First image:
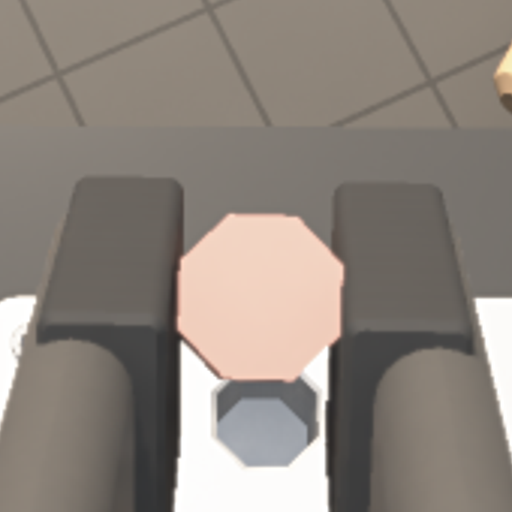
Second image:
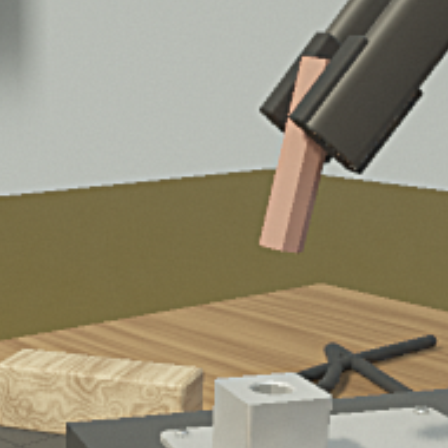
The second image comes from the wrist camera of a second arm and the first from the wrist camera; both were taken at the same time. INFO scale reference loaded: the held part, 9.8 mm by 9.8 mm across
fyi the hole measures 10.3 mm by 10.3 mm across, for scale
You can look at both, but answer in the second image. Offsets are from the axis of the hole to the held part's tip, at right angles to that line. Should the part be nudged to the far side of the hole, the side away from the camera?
Yes

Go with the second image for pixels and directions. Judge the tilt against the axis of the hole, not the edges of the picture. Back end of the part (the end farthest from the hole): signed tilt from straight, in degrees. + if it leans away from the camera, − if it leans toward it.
4°

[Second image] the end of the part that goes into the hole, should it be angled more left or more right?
right

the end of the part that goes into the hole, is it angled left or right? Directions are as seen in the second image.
left
